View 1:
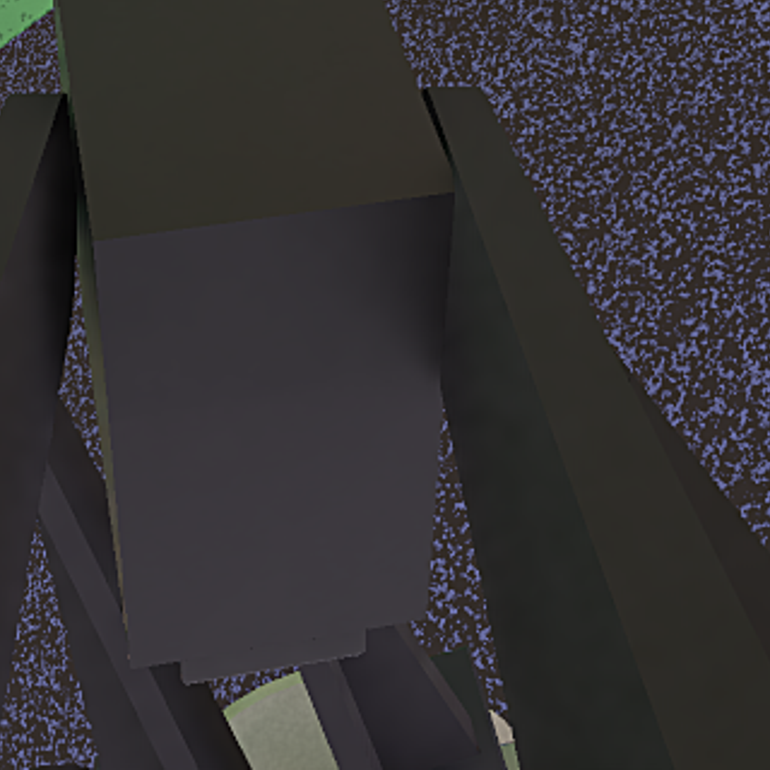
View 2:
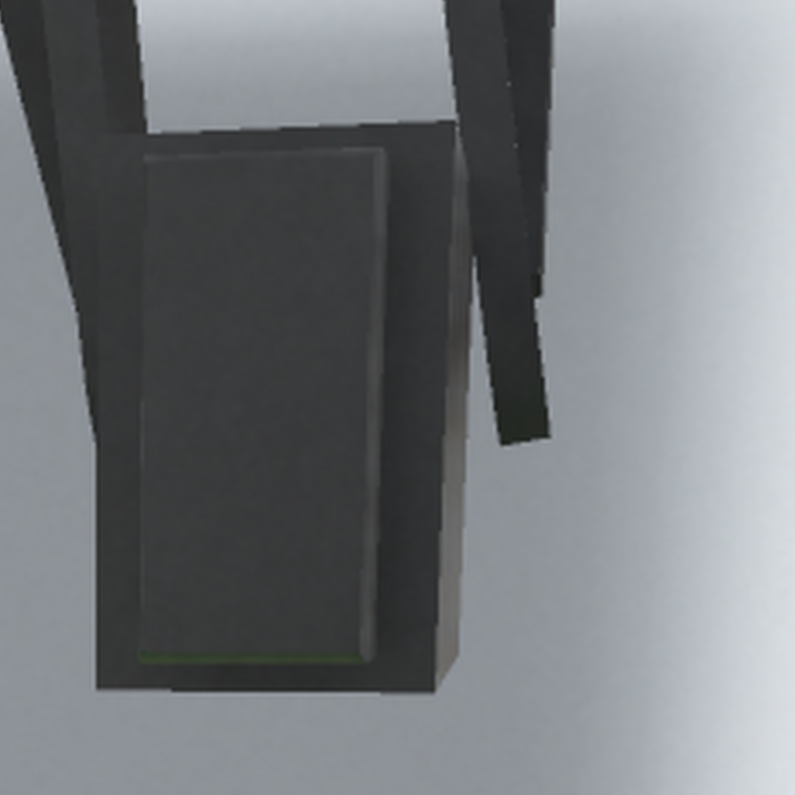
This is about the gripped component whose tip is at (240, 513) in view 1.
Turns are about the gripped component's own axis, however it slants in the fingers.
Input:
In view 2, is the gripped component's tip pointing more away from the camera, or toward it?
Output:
toward

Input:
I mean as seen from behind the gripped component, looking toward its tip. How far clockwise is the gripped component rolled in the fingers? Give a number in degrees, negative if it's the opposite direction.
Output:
-10
